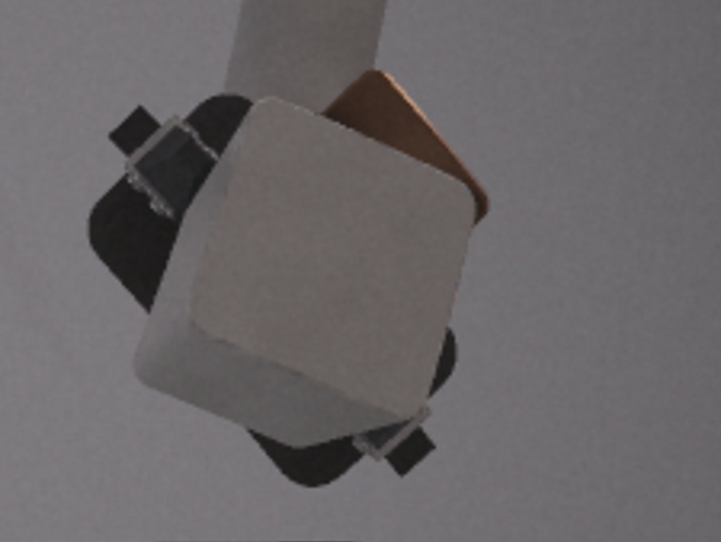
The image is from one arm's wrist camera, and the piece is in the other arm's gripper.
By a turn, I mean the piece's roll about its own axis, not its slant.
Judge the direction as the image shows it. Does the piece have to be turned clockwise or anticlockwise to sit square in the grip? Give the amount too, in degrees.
Clockwise, 28°
